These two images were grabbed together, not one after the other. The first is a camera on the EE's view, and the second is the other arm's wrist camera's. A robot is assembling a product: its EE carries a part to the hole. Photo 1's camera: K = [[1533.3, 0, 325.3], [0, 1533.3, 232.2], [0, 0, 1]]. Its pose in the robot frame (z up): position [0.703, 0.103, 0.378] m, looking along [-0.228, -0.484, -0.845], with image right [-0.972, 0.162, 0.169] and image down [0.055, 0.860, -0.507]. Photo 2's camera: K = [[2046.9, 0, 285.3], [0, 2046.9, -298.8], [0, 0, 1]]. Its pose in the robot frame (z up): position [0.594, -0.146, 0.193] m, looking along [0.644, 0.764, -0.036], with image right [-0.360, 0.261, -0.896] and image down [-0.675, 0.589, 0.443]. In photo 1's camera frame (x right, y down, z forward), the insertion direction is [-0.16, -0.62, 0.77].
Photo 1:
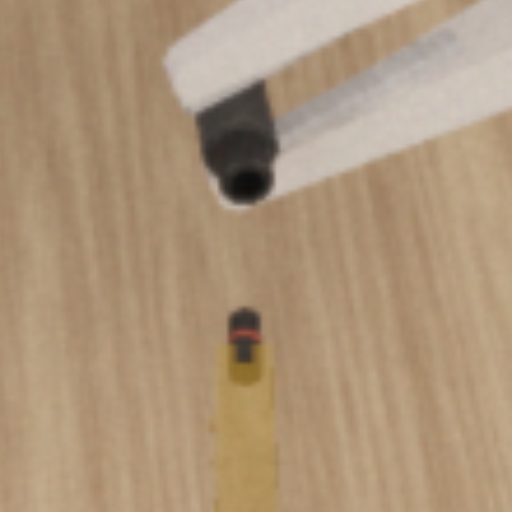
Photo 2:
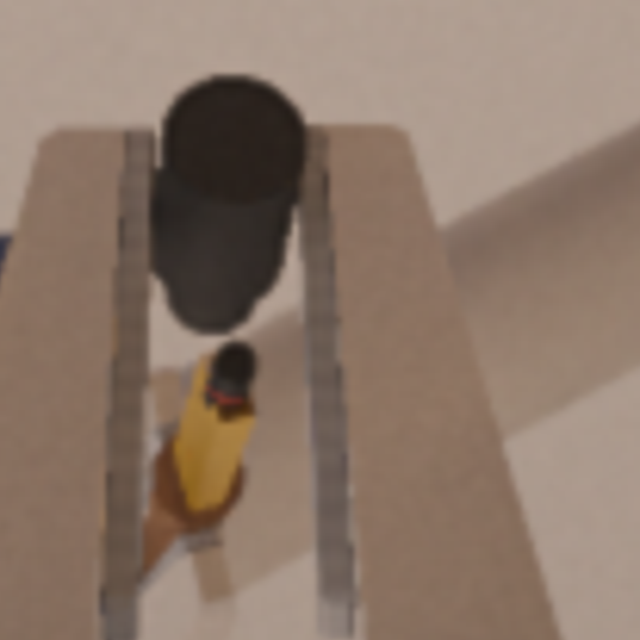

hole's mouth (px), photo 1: (247, 184)
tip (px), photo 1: (244, 320)
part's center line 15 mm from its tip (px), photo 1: (245, 410)
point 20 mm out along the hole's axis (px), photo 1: (267, 286)
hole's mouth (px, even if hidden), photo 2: (210, 294)
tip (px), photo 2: (236, 361)
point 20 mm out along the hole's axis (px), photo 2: (194, 402)
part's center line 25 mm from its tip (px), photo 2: (207, 446)
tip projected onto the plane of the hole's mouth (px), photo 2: (256, 249)
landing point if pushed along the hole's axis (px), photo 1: (225, 214)

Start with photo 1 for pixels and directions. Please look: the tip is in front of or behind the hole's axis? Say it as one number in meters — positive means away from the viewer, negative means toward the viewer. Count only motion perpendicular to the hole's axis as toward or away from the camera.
0.004

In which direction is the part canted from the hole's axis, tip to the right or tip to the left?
right

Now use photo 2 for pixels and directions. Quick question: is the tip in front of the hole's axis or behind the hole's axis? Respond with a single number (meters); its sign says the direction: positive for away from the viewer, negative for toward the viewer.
0.004
